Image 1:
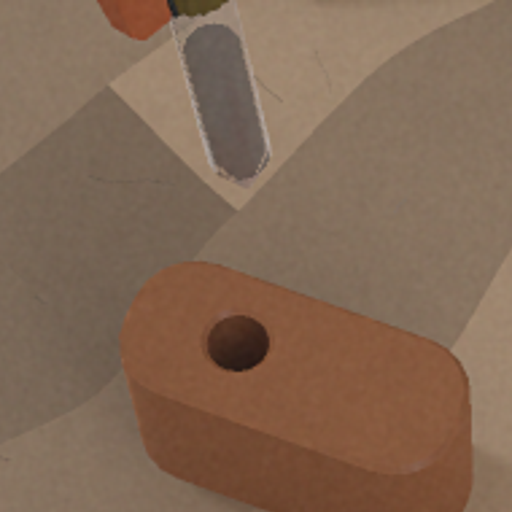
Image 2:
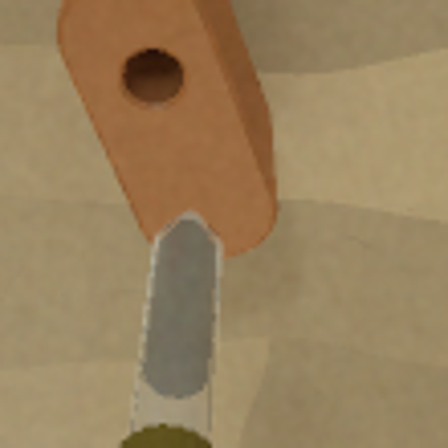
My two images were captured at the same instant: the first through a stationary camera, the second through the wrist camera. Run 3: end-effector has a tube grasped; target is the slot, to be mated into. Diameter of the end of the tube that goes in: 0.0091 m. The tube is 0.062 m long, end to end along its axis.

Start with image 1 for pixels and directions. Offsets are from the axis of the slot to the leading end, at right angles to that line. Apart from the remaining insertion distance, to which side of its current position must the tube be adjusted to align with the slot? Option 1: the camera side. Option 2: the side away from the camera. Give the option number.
1
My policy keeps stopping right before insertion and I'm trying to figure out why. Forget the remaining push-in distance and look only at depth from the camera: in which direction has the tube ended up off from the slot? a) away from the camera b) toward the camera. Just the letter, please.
a
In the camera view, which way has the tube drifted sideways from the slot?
To the right
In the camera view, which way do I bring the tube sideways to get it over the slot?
To the left
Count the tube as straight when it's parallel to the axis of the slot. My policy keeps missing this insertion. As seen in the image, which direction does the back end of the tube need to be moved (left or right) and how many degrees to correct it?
Right, 3 degrees
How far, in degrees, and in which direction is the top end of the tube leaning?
3° to the left
